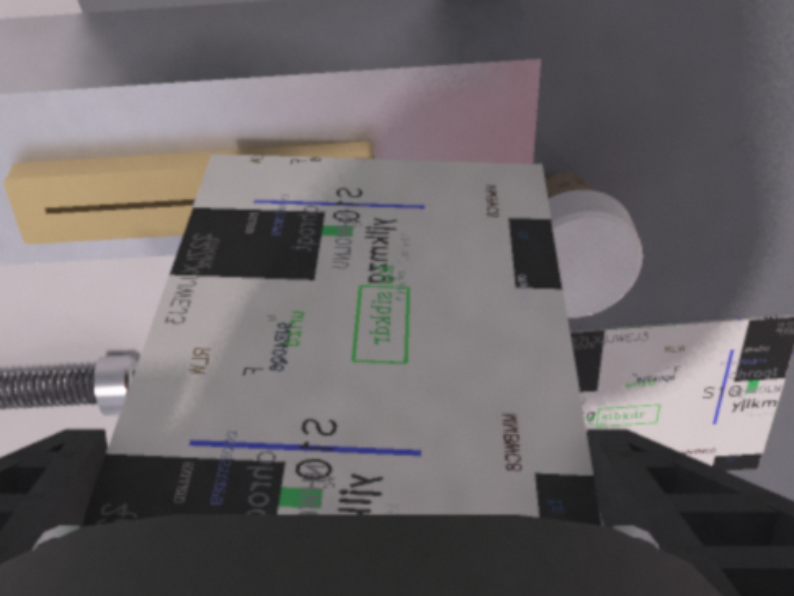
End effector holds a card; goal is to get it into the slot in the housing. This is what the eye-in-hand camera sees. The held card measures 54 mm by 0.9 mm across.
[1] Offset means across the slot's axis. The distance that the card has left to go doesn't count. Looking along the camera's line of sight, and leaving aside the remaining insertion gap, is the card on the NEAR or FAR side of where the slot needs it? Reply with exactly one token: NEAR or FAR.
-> NEAR
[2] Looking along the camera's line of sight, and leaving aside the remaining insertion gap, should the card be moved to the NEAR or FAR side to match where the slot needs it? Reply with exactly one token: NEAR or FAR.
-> FAR
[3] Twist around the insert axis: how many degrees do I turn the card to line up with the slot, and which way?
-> 4°, counterclockwise
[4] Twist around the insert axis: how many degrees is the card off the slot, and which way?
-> 4°, clockwise
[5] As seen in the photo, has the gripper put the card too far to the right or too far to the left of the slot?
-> It has put it too far to the right.
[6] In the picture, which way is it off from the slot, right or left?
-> right
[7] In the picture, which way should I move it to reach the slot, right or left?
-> left
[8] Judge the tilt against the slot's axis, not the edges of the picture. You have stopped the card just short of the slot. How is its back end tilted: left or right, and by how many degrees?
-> Left, 4°
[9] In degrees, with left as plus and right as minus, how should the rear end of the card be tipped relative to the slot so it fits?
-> -4°
